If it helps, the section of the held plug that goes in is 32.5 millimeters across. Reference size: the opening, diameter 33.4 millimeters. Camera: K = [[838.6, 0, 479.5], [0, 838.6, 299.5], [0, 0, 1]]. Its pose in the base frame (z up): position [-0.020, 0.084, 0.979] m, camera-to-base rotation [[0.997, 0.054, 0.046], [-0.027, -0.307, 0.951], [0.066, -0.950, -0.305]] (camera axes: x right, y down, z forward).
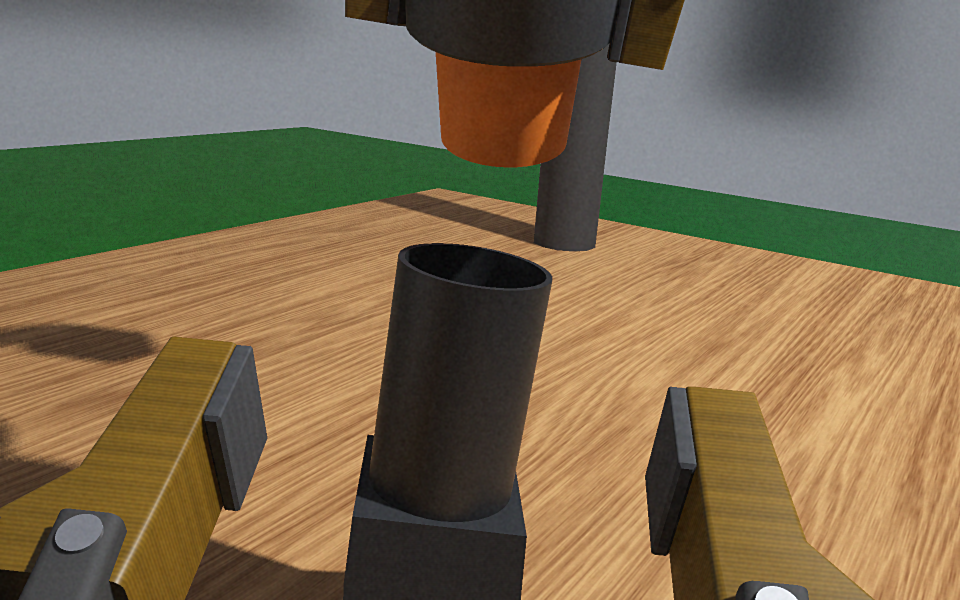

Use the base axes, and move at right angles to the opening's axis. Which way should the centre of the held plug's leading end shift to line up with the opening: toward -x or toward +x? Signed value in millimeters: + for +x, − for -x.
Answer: -2.5

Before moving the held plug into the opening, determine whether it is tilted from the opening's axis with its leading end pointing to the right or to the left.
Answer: right

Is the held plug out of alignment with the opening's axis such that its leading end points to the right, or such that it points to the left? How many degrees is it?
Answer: right, 6°

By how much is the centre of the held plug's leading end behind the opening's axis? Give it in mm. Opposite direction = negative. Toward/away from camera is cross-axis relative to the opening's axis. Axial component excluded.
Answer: 13.3

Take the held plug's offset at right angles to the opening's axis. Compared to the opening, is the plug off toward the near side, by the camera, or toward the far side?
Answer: Toward the far side, 13.3 mm.

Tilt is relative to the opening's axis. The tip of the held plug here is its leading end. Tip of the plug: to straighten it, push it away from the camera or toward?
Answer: Toward

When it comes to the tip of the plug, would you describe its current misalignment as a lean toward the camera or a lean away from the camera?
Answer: Away

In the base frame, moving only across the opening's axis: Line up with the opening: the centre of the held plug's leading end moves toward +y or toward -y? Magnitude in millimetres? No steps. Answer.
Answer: -y, 13.2 mm

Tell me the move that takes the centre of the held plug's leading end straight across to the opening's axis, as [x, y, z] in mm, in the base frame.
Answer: [-2.5, -13.2, 0.3]

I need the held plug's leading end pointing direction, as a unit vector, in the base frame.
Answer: [0.04, 0.32, -0.95]

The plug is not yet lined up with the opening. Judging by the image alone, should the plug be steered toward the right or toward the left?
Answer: Toward the left

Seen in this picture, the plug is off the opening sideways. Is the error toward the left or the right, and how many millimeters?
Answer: Toward the right, 1.6 mm
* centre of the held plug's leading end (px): [503, 138]
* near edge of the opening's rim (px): [472, 284]
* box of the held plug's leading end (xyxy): [441, 112, 566, 167]
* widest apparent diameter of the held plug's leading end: 125 px
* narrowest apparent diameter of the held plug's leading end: 55 px
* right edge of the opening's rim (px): [546, 276]
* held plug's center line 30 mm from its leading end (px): [510, 11]
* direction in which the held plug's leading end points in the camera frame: [-0.03, 0.80, 0.59]
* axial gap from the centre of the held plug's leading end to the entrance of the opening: 28.4 mm
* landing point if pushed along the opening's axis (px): [484, 252]
